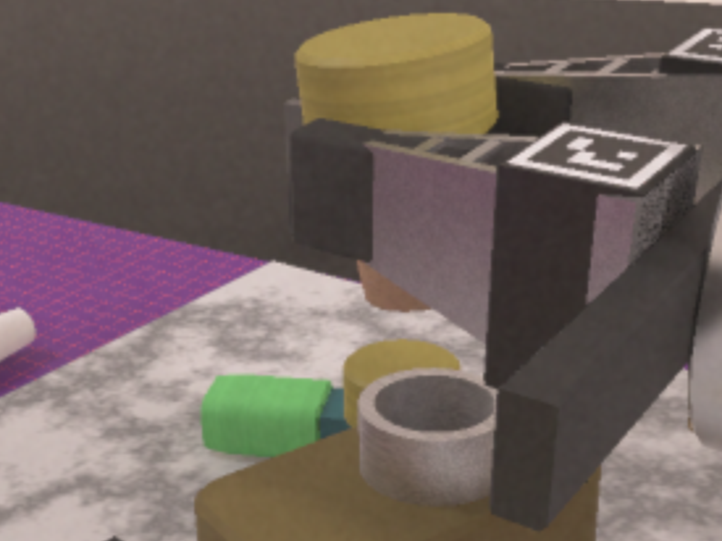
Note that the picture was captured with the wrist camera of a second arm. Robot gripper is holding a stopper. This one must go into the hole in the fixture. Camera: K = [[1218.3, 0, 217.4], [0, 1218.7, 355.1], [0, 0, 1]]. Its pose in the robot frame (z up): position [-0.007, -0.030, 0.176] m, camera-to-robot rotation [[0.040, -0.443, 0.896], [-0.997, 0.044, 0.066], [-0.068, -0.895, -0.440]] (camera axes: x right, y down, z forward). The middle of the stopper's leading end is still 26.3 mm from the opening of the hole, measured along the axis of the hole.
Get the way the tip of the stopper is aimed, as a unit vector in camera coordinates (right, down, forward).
[0.16, 0.89, 0.42]
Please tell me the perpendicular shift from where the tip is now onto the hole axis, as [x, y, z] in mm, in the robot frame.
[10.5, -4.2, 0.0]
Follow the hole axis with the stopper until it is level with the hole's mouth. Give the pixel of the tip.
[416, 433]
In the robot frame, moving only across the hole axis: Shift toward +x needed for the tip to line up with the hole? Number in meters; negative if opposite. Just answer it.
+0.0105
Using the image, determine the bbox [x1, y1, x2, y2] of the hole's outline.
[373, 375, 495, 432]
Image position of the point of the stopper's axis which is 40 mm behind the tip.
[391, 39]
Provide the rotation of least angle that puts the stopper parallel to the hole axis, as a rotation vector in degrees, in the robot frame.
[5, -1, 0]
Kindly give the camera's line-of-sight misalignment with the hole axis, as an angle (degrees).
61 deg
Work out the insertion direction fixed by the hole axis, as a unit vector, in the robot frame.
[0.00, 0.00, -1.00]
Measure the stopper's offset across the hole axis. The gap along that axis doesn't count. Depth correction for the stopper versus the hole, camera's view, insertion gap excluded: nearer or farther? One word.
farther
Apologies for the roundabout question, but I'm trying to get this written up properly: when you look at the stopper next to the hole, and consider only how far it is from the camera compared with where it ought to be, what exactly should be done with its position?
Move it farther from the camera
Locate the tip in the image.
[416, 290]
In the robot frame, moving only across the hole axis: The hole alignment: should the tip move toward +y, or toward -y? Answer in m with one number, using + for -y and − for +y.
+0.0042
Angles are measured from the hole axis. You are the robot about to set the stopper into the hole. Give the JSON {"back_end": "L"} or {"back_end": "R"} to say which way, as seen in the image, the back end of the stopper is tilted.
{"back_end": "L"}
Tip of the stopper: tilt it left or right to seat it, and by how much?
Left by 6°
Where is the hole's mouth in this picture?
[434, 402]
